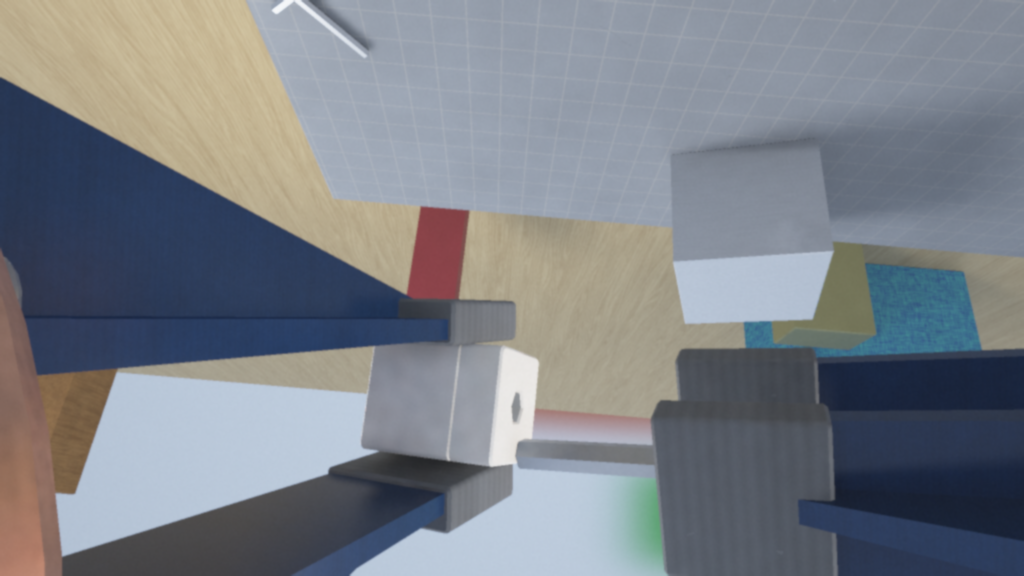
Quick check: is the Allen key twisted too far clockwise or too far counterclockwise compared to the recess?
counterclockwise
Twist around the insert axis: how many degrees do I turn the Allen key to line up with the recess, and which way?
10°, clockwise
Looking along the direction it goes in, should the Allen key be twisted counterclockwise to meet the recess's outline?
No.
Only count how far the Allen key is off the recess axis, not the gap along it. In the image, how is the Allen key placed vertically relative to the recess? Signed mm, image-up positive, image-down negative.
-7.6 mm
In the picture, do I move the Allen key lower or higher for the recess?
Move it higher in the picture.
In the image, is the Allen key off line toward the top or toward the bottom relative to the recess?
Toward the bottom
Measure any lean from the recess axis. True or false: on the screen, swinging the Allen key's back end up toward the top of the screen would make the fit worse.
True
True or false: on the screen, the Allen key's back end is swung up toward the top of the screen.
True
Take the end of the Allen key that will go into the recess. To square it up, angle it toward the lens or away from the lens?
Toward the lens
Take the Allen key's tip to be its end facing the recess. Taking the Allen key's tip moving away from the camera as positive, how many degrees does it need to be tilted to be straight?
-4°
